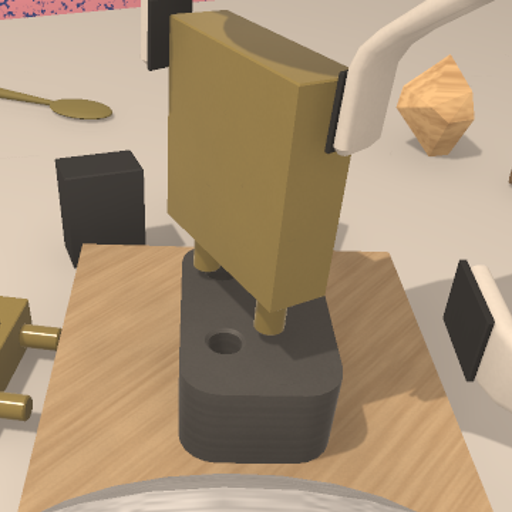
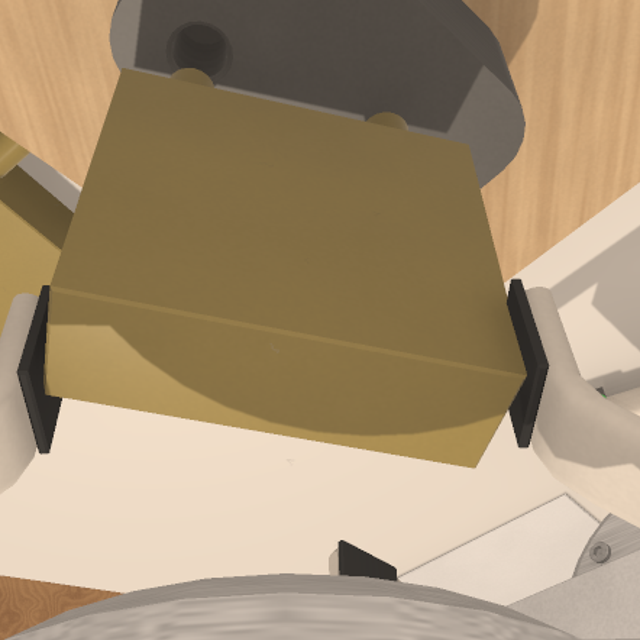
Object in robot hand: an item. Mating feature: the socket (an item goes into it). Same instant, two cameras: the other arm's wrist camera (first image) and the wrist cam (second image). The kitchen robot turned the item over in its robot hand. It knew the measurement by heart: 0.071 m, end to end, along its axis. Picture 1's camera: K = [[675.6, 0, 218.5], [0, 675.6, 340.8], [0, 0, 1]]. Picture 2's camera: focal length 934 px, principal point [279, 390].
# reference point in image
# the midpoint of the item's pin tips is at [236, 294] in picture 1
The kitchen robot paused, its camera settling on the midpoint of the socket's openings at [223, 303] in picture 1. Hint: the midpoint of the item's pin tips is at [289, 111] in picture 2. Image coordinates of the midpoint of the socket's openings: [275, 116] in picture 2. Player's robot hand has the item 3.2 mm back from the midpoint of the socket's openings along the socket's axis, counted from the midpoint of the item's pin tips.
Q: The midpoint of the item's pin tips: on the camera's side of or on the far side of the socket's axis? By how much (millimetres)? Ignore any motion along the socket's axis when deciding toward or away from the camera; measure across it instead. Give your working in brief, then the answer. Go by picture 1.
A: Picture 1: tip at [236, 294], socket at [223, 303]
Picture 2: tip at [289, 111], socket at [275, 116]
Let g be the gap along the axis, d the offset away from picture 1's camera, and s the offset to the right in picture 1
s ≈ 3.6 mm
In picture 1 it looks 2.7 mm out along the axis: 0.8 g + 0.6 d - 0.01 s = 2.7
In picture 2 it looks -0.9 mm out along the axis: 0.47 g - 0.61 d - 0.63 s = -0.9
Solving: g = 3.2 mm, d = 0.2 mm
Final answer: 0.2 mm to the far side
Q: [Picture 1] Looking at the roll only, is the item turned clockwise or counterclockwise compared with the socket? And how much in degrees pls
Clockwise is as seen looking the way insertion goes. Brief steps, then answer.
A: Across its tip, its midline runs from [224, 298] to [247, 291]
Matched to the socket, that would run from [222, 294] to [250, 295]
So it's rolled about 29° counterclockwise
Final answer: 29° counterclockwise
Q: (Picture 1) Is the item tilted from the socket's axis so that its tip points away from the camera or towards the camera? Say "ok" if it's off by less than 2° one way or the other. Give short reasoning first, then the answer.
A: Tip at [236, 294]
50 mm back along its center line: [250, 129]
If it were straight, that would be at [248, 131]
The difference has a component of 1.5 px away from the camera
At about 1.61 px/mm, that's 1.5 / 1.61 = 0.9 mm
Its back end leans asin(0.9 / 50) = 1° that way, so its tip points towards the camera
Final answer: ok
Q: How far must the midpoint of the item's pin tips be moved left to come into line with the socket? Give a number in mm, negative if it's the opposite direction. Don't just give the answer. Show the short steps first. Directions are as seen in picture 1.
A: Tip at [236, 294], socket at [223, 303]
Gap along the axis ≈ 3.2 mm
Pushed straight in, it lands at [235, 303]
Its miss has a component of 12.1 px right
Scale that way ≈ 3.36 px/mm
Offset = 12.1 / 3.36 = 3.6 mm
Final answer: +3.6
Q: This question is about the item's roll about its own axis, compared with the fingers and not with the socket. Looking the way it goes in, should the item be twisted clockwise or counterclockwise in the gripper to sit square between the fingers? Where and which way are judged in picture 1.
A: It should be twisted counterclockwise in the gripper.
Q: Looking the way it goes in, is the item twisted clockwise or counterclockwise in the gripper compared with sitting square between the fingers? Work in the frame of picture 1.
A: It's twisted clockwise in the gripper.
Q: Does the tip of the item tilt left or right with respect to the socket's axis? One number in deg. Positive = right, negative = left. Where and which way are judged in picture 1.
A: 0
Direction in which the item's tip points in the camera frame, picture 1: [-0.06, 0.78, 0.63]
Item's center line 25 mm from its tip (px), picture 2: [286, 186]
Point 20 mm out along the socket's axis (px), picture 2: [273, 176]
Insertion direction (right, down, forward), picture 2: [0.01, -0.70, 0.71]
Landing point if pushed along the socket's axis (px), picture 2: [289, 103]
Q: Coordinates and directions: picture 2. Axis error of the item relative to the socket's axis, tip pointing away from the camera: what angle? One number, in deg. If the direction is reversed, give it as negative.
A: +1
